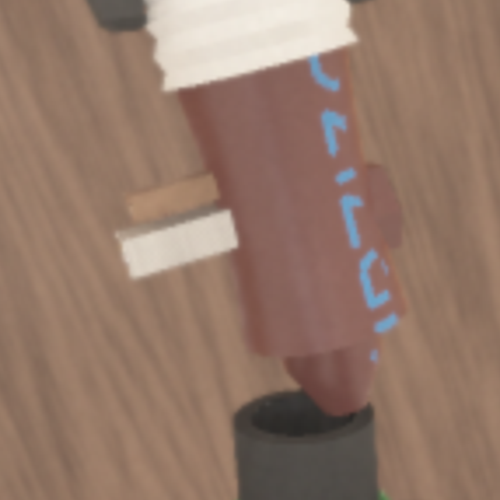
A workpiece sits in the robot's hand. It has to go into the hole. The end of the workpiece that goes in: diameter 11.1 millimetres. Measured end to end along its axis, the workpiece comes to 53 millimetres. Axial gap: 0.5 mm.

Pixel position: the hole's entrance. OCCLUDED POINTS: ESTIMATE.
(302, 414)

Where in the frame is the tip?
(345, 404)

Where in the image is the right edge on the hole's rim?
(354, 411)

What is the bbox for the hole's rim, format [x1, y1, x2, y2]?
[251, 395, 354, 435]

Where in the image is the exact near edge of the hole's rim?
(303, 435)

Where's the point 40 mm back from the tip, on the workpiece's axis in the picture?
(255, 46)

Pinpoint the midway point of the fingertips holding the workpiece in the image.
(241, 16)

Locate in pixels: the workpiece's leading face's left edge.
(323, 409)

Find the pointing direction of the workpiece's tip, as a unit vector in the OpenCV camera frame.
[0.25, 0.95, 0.20]

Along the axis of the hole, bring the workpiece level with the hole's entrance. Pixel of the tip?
(346, 409)

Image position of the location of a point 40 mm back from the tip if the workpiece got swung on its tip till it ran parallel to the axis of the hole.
(323, 34)

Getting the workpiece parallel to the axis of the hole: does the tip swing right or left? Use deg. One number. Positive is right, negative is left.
-10

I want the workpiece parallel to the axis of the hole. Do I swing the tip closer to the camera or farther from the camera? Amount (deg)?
Closer, 1°

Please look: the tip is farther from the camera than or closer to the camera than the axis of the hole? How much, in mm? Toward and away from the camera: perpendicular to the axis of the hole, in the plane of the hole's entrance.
Farther, 0.7 mm
